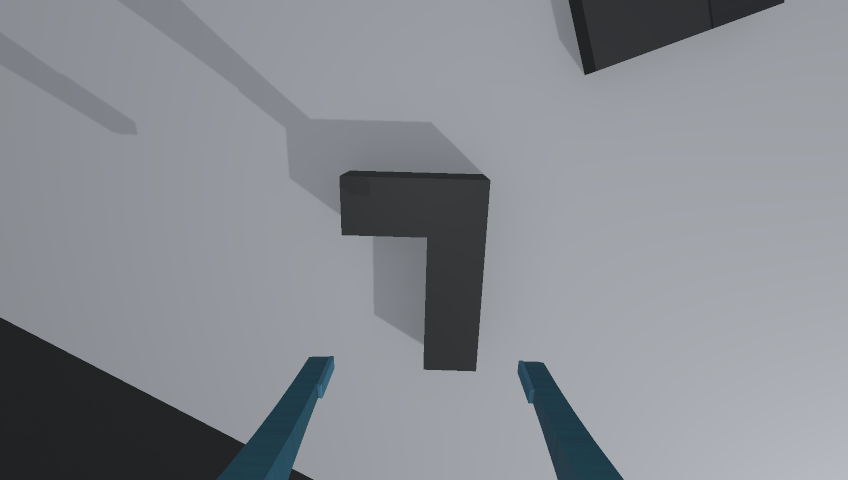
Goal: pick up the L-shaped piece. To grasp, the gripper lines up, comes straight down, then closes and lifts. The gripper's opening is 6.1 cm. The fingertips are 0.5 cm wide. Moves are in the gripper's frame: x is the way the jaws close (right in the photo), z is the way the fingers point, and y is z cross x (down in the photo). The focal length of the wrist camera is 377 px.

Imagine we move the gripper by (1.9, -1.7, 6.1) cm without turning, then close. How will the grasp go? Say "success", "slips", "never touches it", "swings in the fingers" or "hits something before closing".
success

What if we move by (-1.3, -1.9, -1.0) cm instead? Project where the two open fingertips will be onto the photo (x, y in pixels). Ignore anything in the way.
(279, 323) and (486, 328)

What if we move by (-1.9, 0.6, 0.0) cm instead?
(278, 376) and (458, 380)

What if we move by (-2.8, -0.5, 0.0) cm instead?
(248, 347) and (433, 351)
